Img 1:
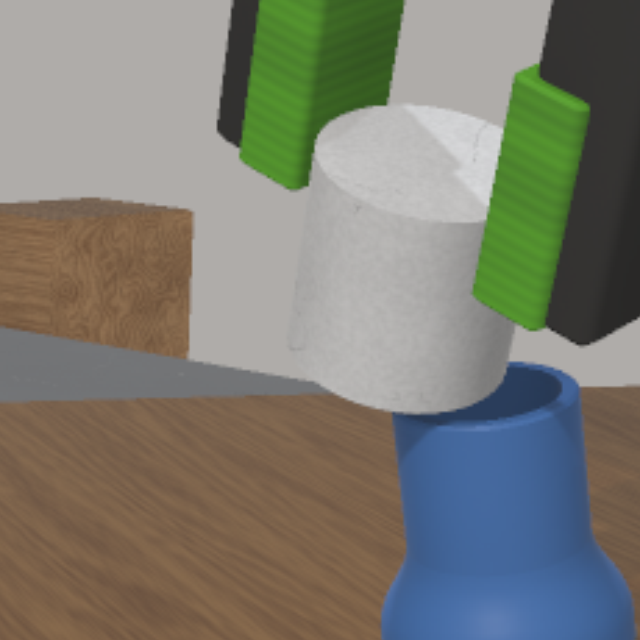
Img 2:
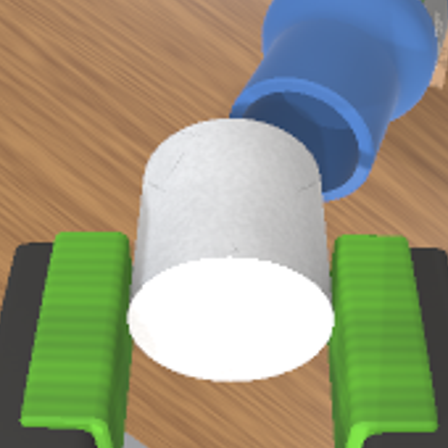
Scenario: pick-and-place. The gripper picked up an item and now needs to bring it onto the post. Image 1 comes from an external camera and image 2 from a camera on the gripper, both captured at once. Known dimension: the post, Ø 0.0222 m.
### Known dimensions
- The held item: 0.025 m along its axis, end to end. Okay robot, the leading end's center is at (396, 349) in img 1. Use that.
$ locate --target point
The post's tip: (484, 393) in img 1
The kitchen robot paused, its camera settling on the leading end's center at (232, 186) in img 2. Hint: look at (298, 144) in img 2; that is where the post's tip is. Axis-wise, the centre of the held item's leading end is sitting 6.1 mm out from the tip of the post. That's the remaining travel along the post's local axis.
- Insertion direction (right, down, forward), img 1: [0.11, 0.95, 0.30]
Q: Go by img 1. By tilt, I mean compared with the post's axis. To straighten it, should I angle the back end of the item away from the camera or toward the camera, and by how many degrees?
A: Away from the camera, 15 degrees
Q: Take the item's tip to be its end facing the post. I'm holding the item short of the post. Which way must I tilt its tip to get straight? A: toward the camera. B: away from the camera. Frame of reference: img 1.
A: A
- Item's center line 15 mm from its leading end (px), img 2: (231, 263)
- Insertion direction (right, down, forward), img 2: [0.37, -0.70, 0.61]
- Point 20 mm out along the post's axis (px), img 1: (468, 229)
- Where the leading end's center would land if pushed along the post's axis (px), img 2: (246, 161)
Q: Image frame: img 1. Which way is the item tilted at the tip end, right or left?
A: Left
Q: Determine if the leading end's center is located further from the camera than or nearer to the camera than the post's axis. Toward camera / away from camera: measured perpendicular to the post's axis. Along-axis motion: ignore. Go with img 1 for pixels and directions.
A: Further
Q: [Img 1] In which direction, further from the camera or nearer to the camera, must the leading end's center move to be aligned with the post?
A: Nearer
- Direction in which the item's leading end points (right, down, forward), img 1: [-0.14, 0.84, 0.53]
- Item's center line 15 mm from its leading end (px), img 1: (416, 240)
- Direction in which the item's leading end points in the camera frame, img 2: [0.03, -0.78, 0.63]
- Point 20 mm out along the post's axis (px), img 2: (251, 235)
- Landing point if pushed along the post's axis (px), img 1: (402, 398)
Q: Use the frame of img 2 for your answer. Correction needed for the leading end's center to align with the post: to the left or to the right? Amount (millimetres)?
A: 6 mm right
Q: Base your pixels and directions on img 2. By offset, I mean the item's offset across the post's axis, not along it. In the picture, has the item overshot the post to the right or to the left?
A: It has overshot to the left.
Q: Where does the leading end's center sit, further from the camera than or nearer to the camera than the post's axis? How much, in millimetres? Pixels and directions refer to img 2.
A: 8 mm further
